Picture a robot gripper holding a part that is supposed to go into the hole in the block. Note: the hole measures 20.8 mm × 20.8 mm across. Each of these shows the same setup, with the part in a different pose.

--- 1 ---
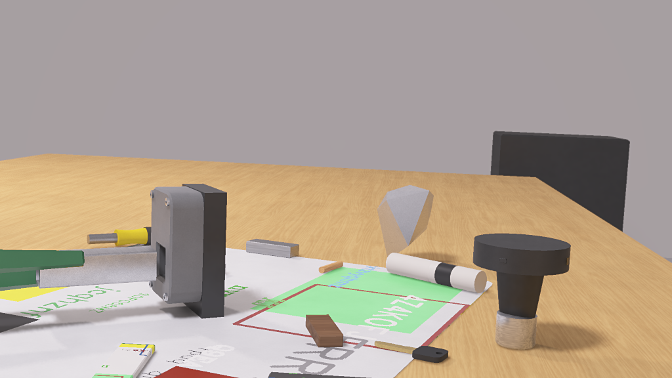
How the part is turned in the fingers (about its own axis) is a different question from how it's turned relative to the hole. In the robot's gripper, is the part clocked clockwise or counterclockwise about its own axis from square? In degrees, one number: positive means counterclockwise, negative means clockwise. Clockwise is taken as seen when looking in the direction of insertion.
-29
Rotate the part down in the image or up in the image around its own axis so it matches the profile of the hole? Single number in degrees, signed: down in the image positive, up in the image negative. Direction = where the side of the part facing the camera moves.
0
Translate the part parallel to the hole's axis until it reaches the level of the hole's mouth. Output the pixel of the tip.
(160, 262)
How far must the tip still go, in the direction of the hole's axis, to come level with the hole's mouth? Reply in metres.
0.0052 m

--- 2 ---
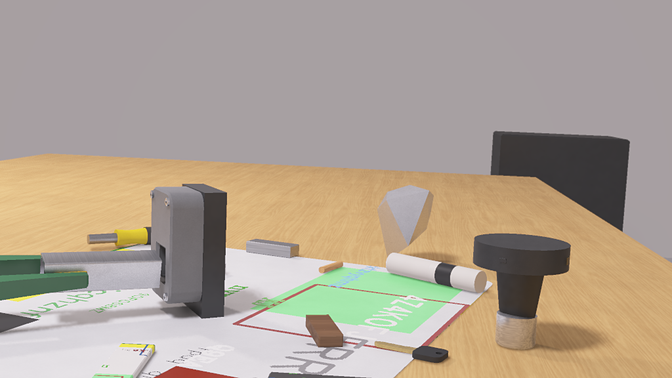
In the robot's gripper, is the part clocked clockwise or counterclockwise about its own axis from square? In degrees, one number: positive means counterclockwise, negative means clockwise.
0
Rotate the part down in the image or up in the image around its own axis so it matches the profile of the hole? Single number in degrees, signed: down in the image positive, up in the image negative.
-10
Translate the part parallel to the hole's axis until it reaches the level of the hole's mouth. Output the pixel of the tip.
(161, 268)
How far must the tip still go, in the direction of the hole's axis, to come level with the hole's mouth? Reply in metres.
0.0029 m

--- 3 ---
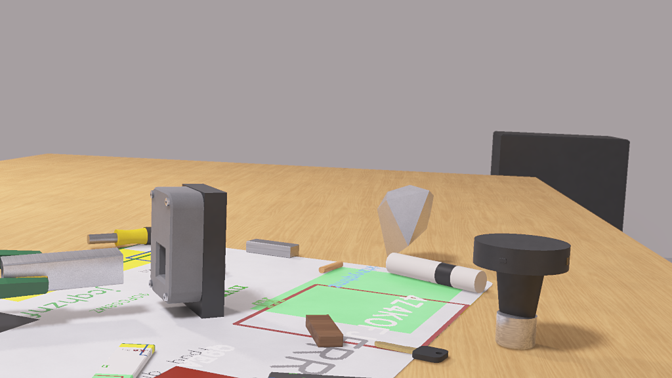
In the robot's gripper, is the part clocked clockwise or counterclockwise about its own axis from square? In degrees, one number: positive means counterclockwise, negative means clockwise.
+16
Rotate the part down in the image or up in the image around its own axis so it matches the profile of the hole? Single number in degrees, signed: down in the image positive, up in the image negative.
-4
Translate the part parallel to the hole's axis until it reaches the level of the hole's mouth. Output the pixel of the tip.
(158, 263)
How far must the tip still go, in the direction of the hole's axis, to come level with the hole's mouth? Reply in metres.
0.0253 m
